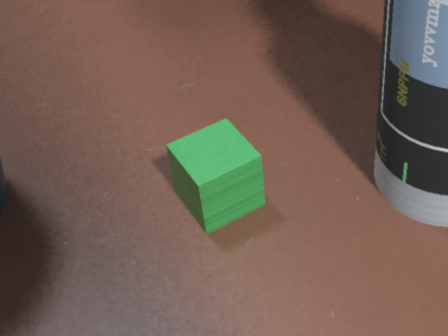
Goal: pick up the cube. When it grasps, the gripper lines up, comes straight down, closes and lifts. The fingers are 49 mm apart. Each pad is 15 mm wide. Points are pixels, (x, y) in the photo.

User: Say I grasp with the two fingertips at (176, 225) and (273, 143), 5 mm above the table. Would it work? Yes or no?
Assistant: Yes
